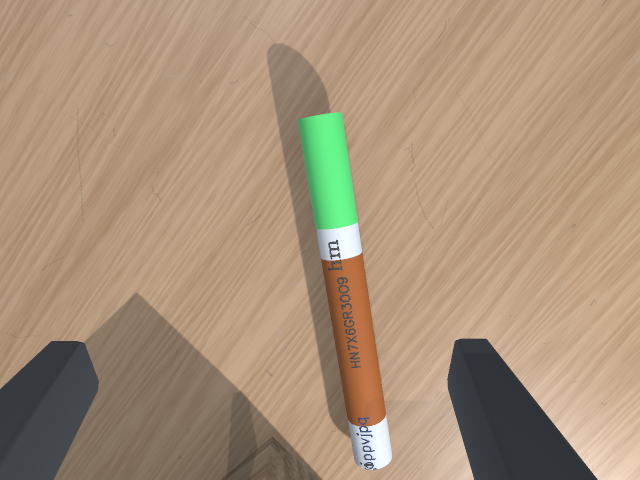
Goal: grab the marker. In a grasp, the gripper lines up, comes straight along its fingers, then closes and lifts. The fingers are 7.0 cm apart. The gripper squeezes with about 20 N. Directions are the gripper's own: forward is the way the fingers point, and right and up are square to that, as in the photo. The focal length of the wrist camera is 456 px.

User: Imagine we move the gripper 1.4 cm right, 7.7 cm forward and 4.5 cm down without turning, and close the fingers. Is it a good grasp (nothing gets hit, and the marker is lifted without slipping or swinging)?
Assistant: Yes.

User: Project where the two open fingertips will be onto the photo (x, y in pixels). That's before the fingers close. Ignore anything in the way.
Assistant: [241, 298] and [420, 297]

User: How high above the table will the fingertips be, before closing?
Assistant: 0.8 cm
